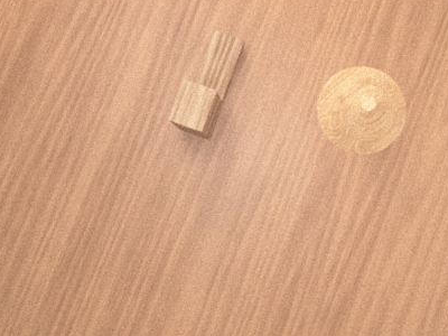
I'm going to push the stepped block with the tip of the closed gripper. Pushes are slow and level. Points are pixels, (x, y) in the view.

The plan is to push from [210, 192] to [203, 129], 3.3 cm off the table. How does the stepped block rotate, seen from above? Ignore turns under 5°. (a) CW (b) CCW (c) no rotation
c
